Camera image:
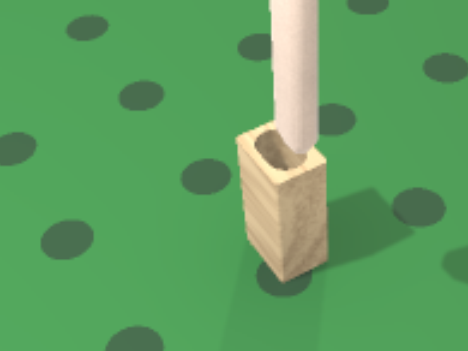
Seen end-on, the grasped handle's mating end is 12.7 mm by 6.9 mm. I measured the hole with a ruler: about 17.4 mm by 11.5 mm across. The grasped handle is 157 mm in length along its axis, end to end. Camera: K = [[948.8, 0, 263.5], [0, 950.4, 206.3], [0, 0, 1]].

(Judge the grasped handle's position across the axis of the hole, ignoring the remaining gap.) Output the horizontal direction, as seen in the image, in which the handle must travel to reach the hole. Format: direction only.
left
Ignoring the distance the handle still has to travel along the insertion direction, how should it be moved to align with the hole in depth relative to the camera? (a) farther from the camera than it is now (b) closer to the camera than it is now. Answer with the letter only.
a
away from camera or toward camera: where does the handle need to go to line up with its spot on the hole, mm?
away from camera, 24.6 mm
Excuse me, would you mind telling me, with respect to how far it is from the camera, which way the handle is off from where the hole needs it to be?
Too near the camera
